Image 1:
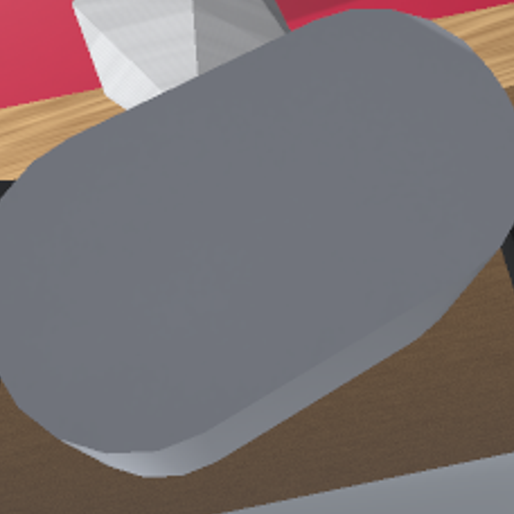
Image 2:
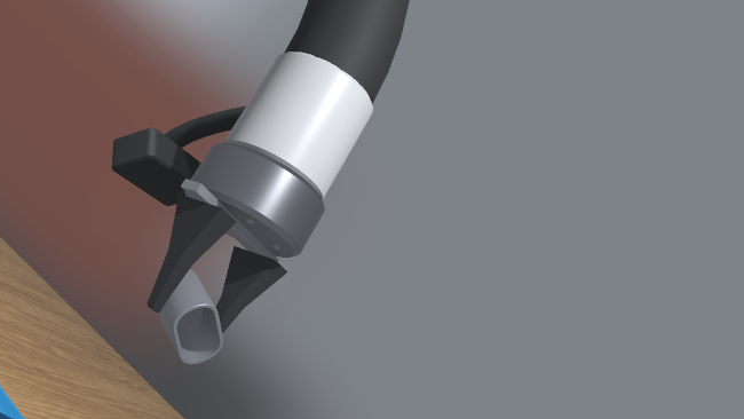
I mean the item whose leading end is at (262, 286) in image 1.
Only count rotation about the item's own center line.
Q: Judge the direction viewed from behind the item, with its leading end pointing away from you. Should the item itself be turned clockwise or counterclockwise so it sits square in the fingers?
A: clockwise
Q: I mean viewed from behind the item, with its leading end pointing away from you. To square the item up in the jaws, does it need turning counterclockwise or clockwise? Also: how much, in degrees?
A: 24 degrees clockwise
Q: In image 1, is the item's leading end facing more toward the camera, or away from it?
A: away
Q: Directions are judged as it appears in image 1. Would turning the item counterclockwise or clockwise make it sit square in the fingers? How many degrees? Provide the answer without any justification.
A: 24 degrees clockwise
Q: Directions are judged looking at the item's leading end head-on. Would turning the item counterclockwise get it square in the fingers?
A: yes
